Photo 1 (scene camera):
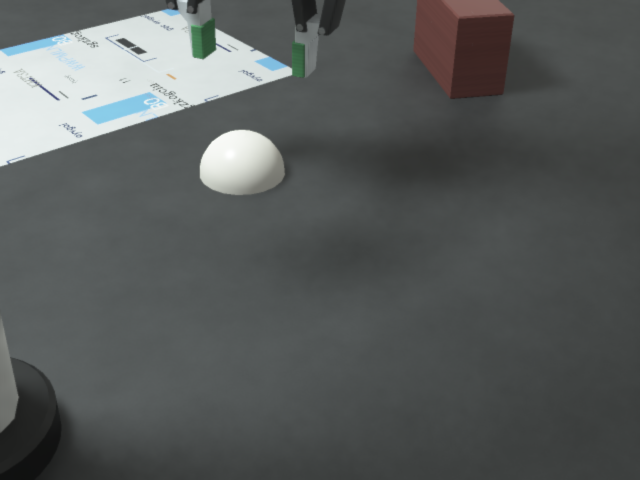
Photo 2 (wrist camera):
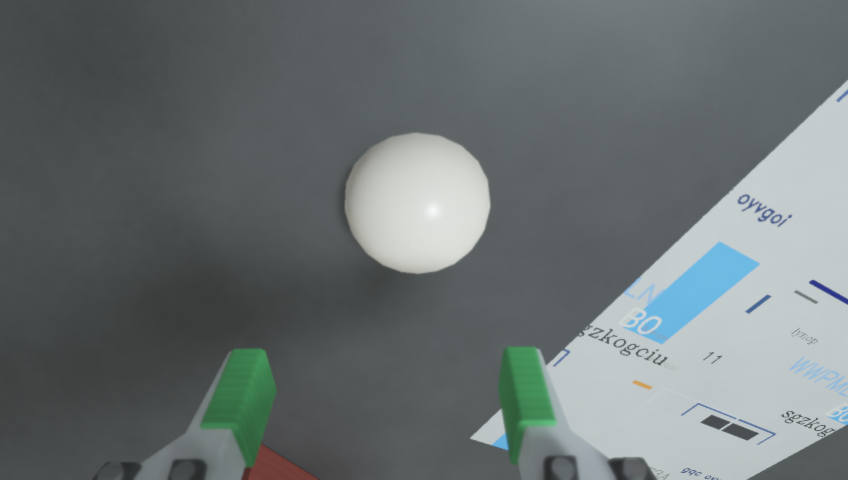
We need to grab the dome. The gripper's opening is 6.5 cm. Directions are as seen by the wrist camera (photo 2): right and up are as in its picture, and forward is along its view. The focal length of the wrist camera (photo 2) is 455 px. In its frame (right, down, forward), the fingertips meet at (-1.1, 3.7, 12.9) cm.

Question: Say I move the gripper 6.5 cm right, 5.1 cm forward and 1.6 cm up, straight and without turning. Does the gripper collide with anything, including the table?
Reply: No.

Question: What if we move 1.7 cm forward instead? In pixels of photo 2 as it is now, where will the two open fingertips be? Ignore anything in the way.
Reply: (289, 355) and (491, 353)

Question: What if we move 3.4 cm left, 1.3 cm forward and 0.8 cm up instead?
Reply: (177, 332) and (386, 331)
